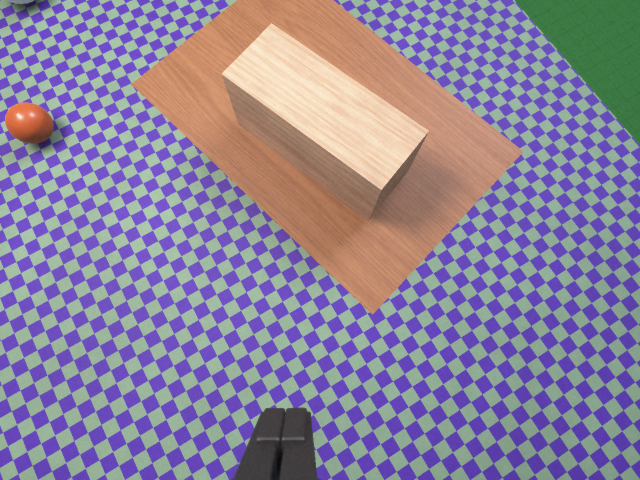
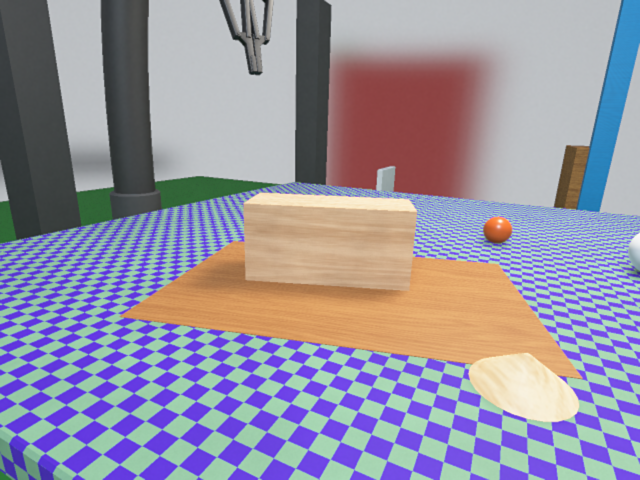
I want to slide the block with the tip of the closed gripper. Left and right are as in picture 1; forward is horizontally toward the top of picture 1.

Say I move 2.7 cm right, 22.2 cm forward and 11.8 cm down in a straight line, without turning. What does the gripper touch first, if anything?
Nothing
